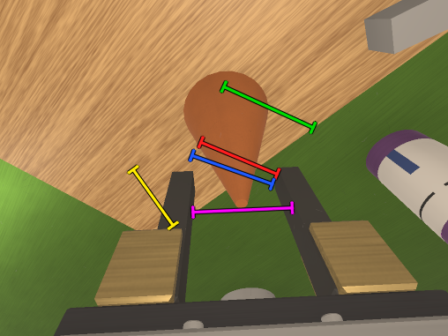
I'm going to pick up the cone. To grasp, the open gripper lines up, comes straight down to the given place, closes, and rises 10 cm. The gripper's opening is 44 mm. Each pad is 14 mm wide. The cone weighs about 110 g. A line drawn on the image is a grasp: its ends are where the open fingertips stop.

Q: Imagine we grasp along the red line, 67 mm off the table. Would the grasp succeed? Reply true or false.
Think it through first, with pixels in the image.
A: Open fingertips: (200, 142) and (277, 174)
Way in: clear.
The fingers overlap it by 22 mm from their tips.
Width at the pads: 18 mm
Once gripped, the pads press on it about 20° from head-on.
Weight: about 110 g
Center of mass: (228, 127), 4 mm horizontally from the middle of where it's gripped
The pads can hold that.
Answer: true
